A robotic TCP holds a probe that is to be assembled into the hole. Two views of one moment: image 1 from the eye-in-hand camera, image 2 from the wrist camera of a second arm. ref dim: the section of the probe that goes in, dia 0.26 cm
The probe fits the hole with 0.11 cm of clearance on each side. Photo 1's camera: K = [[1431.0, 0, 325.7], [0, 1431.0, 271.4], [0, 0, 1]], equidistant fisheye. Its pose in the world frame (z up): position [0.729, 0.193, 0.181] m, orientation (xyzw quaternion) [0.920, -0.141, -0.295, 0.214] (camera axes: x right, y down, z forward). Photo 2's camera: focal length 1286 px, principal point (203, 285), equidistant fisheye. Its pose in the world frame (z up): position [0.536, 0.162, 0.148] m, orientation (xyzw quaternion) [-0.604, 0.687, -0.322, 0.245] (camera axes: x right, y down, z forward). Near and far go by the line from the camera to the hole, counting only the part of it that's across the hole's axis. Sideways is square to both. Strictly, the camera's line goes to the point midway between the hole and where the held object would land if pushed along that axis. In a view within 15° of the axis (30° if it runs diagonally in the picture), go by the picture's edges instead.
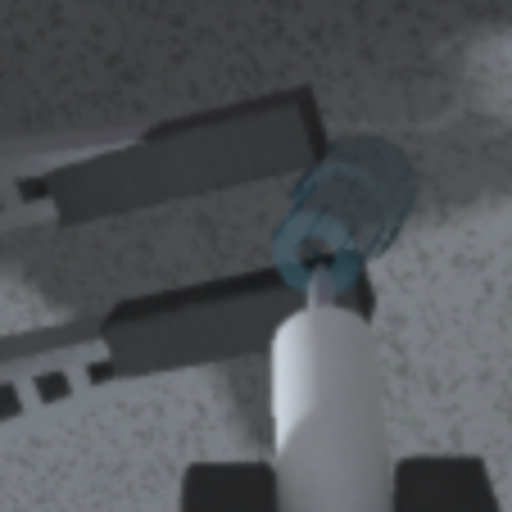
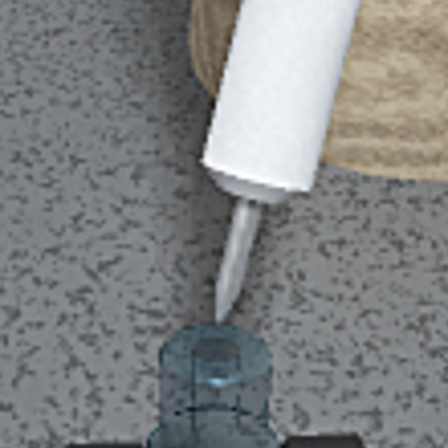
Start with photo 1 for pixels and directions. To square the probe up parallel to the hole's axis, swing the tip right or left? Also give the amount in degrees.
right, 21°
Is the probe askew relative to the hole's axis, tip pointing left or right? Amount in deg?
left, 21°
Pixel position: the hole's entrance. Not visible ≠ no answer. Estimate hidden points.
(315, 255)
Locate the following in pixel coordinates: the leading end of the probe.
(320, 264)
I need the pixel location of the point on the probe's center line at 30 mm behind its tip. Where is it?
(331, 436)
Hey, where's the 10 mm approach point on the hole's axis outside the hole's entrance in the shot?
(290, 292)
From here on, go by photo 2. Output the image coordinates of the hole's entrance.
(216, 350)
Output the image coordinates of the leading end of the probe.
(218, 323)
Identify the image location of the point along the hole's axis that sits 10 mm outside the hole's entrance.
(218, 262)
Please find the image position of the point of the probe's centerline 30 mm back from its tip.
(293, 33)
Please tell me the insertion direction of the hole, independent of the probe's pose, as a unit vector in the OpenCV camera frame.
[-0.01, 0.88, 0.48]
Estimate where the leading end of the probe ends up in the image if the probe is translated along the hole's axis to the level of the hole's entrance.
(218, 343)
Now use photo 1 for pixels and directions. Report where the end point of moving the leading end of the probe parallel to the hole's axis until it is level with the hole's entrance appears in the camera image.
(325, 256)
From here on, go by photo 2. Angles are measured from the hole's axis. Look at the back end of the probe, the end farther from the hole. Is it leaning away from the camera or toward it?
Away
